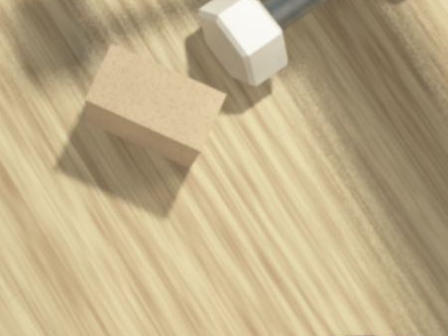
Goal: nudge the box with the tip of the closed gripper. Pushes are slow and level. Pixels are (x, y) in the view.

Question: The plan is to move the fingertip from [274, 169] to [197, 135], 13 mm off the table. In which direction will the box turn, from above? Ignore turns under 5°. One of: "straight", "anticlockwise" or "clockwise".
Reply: straight
